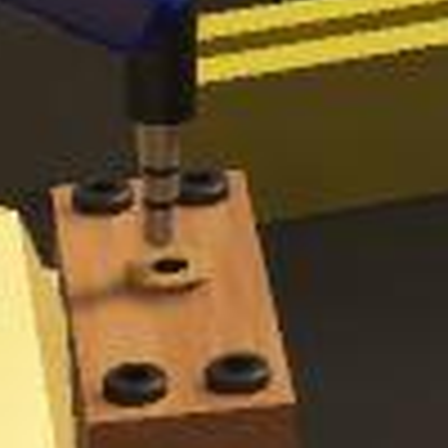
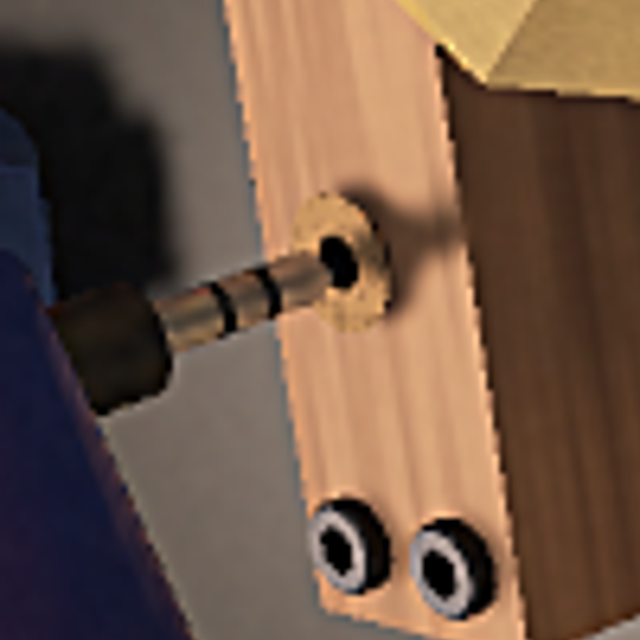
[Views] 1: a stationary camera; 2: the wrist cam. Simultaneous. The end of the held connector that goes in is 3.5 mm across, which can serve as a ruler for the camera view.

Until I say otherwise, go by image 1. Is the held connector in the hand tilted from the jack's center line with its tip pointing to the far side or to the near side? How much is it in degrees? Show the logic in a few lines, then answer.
If it were straight, the held connector would be seen about 65° from end-on
It's seen about 69° from end-on
Its back end leans 69 - 65 = 4° to the far side, so its tip points to the near side
Answer: near side, 4 deg

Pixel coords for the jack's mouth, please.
[170, 265]

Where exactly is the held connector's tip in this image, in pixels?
[158, 243]

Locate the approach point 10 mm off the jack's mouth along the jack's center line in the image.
[164, 175]

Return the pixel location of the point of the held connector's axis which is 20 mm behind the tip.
[160, 56]

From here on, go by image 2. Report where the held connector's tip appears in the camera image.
[317, 273]

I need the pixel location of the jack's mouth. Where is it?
[338, 263]

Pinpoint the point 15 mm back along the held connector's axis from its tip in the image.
[123, 343]

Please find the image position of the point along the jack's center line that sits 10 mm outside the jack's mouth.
[217, 301]

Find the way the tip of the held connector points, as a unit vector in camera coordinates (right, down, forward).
[0.87, -0.26, 0.42]

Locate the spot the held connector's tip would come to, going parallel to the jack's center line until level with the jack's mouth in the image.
[348, 263]

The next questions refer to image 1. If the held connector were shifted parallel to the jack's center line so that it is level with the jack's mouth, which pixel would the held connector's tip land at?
[159, 267]

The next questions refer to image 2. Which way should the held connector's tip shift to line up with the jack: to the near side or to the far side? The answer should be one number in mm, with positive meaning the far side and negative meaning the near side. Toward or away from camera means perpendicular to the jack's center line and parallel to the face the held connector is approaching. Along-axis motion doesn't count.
1.0
